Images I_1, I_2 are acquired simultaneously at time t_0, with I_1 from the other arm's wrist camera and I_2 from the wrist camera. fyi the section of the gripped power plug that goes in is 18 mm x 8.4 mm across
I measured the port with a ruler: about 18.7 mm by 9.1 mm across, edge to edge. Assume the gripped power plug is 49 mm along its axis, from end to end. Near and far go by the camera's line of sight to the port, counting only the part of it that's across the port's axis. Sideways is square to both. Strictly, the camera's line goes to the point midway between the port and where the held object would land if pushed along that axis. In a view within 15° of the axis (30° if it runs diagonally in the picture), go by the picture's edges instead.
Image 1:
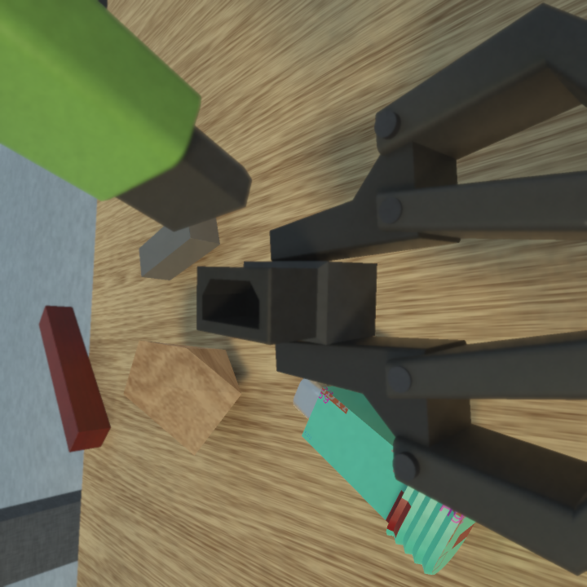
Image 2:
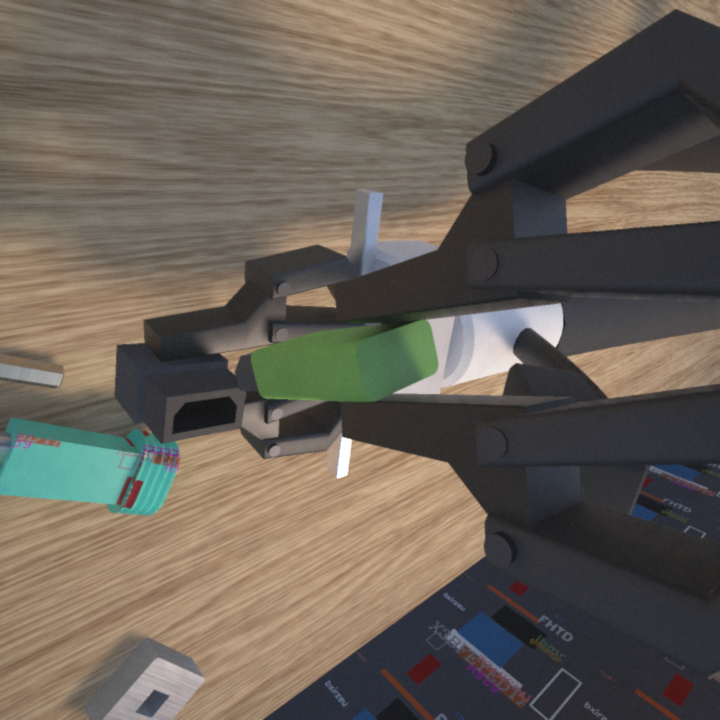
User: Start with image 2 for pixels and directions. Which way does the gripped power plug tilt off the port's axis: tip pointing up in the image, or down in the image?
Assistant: down
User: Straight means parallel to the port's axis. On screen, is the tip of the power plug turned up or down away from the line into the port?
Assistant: down
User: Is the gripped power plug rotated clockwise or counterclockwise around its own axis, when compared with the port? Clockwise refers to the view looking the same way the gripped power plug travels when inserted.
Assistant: counterclockwise
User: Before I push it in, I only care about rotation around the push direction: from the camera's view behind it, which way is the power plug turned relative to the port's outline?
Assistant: Counterclockwise
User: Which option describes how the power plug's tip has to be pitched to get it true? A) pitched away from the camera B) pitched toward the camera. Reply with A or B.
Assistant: B
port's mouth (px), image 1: [228, 302]
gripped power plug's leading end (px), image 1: [213, 199]
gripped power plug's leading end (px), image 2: [264, 365]
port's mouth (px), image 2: [206, 413]
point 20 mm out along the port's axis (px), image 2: [241, 449]
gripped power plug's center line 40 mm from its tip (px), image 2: [368, 359]
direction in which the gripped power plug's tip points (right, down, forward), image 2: [-0.67, 0.03, 0.74]
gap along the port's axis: 10.6 mm
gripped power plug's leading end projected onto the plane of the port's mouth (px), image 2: [244, 350]
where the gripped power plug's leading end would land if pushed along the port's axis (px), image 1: [261, 207]
